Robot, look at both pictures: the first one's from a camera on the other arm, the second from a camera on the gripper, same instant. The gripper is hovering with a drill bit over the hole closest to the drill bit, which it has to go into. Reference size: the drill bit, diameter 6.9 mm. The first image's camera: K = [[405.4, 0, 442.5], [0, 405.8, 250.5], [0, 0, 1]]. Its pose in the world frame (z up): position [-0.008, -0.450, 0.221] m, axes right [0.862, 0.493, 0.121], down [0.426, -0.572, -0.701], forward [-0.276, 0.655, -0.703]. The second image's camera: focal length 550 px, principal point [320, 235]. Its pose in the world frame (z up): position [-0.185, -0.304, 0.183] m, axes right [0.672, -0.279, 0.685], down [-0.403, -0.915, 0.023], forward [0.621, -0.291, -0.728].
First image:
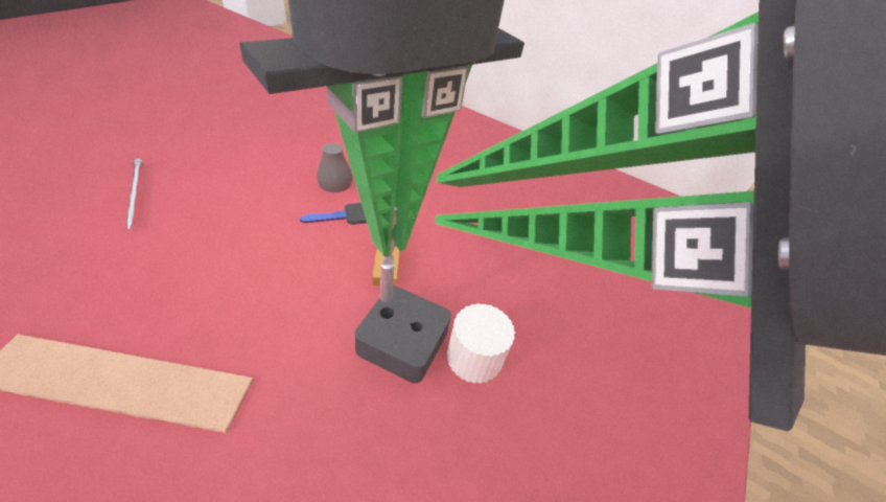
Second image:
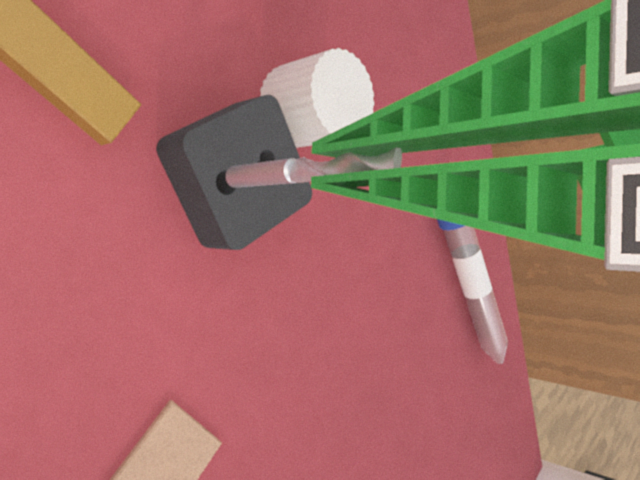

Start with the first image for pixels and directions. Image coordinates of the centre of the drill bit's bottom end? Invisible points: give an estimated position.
[386, 298]

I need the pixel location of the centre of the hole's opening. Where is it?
[387, 312]

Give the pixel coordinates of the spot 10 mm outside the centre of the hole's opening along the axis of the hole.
[387, 302]

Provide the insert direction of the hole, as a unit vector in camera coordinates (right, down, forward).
[-0.12, 0.70, 0.70]

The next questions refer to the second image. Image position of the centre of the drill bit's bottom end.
[233, 176]

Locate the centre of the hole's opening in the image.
[226, 182]

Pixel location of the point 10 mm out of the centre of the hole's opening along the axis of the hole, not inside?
[243, 181]

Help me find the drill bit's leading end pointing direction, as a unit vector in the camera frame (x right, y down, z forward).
[-0.69, -0.02, 0.72]

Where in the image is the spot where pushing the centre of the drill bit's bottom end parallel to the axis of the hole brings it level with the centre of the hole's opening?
[217, 178]

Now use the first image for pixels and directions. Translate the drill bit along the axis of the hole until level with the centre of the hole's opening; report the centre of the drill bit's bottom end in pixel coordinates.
[385, 307]

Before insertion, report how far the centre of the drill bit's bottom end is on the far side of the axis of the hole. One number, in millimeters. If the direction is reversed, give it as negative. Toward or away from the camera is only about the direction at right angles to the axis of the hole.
3.5

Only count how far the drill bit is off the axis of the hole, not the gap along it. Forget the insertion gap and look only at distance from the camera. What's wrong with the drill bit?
Too far from the camera.

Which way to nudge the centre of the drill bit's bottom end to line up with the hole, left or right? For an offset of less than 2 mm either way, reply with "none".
none

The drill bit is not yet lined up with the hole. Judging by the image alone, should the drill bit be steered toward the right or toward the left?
Toward the right
